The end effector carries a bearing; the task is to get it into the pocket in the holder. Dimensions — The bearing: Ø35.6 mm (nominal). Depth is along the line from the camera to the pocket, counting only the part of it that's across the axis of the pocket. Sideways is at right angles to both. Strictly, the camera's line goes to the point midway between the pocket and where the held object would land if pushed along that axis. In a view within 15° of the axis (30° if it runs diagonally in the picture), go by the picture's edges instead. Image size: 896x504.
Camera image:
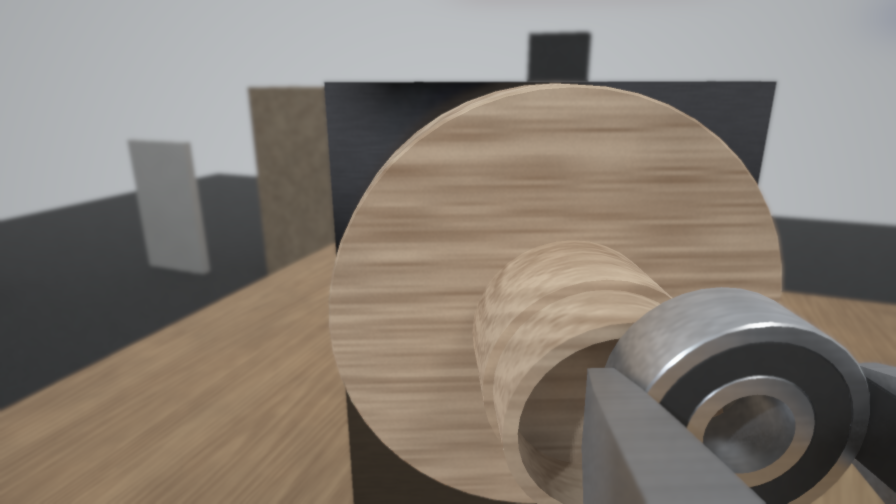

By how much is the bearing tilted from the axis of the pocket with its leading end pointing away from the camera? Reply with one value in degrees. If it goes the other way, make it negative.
0

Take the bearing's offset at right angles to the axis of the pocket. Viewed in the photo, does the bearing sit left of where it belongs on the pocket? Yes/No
No

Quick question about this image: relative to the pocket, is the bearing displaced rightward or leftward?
It's displaced rightward.

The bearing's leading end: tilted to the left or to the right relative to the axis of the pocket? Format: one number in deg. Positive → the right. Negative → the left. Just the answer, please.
0

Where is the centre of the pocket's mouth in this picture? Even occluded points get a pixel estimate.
[620, 430]

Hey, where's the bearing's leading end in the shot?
[704, 385]

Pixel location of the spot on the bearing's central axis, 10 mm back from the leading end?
[737, 422]

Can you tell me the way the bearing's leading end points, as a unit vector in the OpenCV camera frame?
[-0.04, -0.31, 0.95]

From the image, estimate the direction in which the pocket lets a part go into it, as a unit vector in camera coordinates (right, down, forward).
[-0.04, -0.31, 0.95]

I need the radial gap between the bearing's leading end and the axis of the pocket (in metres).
0.0160
